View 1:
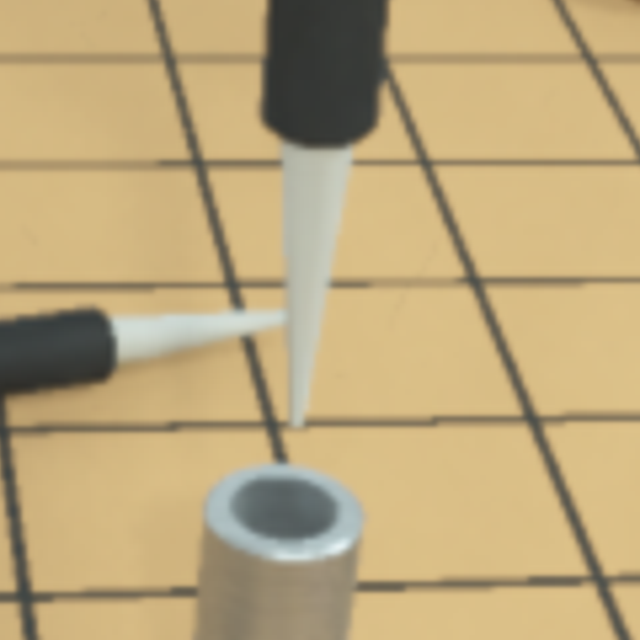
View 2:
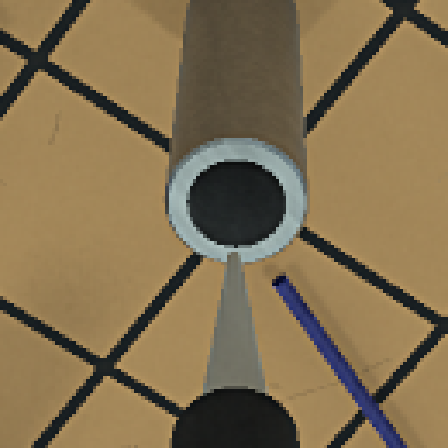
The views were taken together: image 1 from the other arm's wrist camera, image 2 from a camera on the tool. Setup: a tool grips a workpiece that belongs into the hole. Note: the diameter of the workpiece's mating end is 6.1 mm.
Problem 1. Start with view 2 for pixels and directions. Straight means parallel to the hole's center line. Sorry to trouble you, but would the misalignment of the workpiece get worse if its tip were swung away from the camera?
Yes

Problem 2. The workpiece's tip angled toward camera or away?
away

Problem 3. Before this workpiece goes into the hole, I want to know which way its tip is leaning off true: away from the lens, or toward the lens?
Away from the lens
